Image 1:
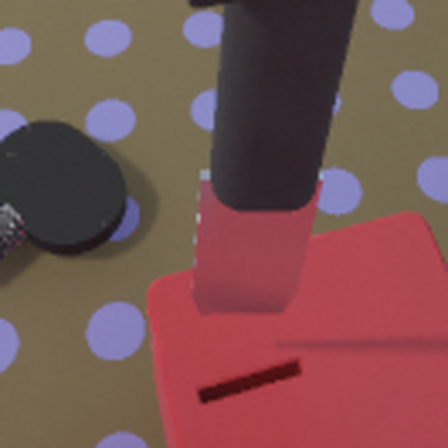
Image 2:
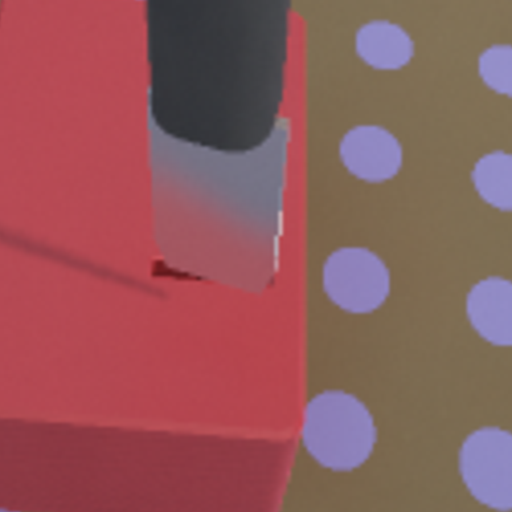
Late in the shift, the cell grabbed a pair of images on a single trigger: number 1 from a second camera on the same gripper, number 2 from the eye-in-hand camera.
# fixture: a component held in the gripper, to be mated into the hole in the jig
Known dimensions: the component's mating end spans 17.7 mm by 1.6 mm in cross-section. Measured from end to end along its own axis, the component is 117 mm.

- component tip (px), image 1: [241, 312]
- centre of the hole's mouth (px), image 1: [251, 380]
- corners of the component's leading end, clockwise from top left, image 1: [200, 310], [281, 309], [281, 313], [200, 314]
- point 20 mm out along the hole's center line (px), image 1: [254, 332]
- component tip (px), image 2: [214, 278]
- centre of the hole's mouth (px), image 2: [211, 271]
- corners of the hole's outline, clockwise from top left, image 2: [153, 258], [270, 268], [270, 283], [151, 274]
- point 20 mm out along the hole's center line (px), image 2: [218, 208]
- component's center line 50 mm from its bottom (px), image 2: [217, 80]
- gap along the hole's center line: 12.6 mm
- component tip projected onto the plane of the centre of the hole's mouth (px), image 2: [210, 315]
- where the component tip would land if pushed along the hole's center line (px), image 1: [240, 342]
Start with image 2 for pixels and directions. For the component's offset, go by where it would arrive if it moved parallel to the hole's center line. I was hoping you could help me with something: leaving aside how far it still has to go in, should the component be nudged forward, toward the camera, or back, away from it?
back
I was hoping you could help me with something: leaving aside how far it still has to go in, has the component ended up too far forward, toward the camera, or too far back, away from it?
forward
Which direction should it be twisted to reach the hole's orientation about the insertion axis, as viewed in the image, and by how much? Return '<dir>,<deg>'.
counterclockwise,13.7
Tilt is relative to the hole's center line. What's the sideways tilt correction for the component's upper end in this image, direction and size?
Right, 2.8°
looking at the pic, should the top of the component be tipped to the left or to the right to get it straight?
right
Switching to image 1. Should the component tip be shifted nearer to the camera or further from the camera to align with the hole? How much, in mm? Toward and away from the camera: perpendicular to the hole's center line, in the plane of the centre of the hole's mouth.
nearer, 6.6 mm
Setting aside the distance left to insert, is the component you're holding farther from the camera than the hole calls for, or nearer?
Farther
